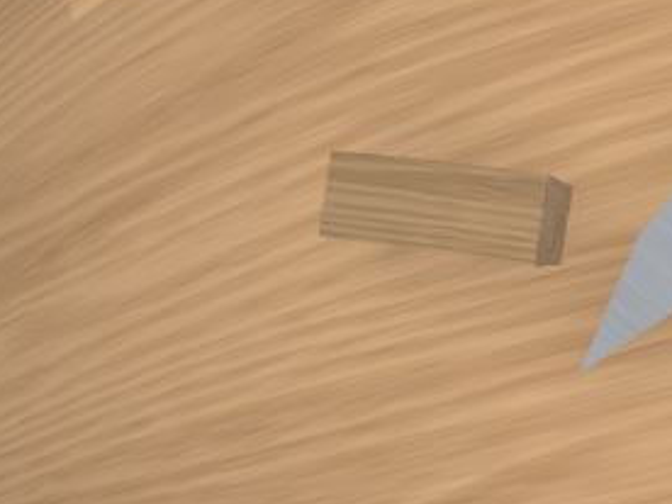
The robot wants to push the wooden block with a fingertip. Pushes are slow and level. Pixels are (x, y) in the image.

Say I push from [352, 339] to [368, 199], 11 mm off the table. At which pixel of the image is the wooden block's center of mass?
[448, 208]

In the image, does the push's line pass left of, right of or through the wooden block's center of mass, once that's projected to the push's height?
Left of it

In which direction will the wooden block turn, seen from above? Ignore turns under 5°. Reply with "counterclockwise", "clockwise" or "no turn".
clockwise
